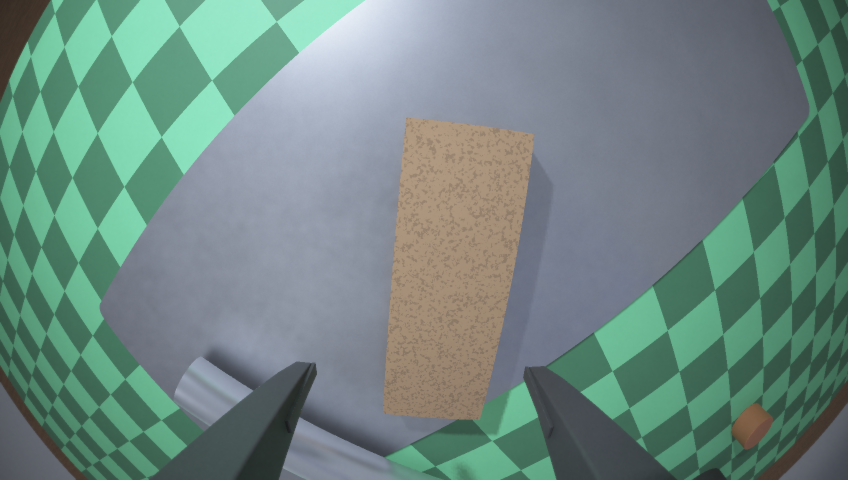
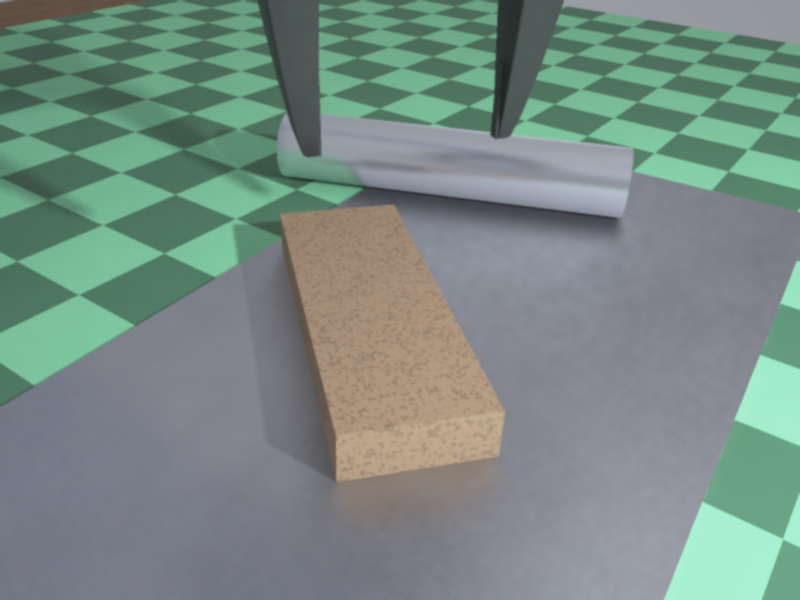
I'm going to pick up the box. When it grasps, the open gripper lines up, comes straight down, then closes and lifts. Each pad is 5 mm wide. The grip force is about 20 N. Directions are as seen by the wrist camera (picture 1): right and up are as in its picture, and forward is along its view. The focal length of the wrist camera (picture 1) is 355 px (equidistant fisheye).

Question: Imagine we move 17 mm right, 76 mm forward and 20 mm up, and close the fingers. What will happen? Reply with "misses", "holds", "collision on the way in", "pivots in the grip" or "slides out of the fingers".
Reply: holds

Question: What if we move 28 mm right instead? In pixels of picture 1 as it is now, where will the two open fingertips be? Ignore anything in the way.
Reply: (397, 371) and (595, 364)

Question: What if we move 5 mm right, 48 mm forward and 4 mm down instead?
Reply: (356, 341) and (506, 343)
